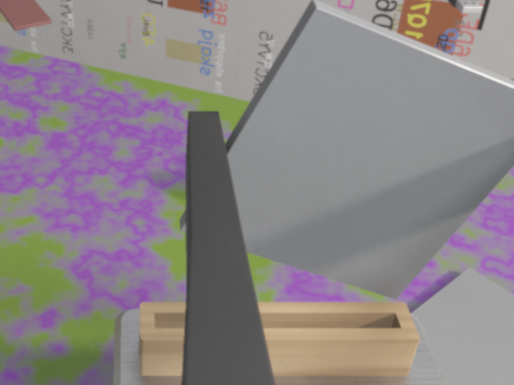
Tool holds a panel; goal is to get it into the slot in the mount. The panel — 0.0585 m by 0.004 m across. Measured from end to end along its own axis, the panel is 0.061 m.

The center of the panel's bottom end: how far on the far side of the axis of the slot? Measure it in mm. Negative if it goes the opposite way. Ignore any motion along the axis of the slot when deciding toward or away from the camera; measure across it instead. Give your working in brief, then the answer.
Bottom at [289, 261], slot at [276, 320]
Gap along the axis ≈ 13.3 mm
Pushed straight in, it lands at [283, 299]
Its miss has a component of 21.8 px farther from the camera
Scale that way ≈ 3.04 px/mm
Offset = 21.8 / 3.04 = 7.2 mm
Answer: 7.2
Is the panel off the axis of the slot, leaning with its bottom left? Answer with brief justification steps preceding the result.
Bottom at [289, 261]
50 mm back along its center line: [409, 98]
If it were straight, that would be at [319, 82]
The difference has a component of 93.9 px right
At about 5.1 px/mm, that's 93.9 / 5.1 = 18.4 mm
Its top leans asin(18.4 / 50) = 22° that way, so its bottom points left
Answer: yes
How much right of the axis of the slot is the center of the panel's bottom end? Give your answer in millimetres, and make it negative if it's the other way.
0.9
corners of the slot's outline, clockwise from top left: [154, 312], [395, 312], [401, 328], [154, 328]
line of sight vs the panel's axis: 56 degrees
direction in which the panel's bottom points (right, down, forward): [-0.38, 0.77, 0.50]
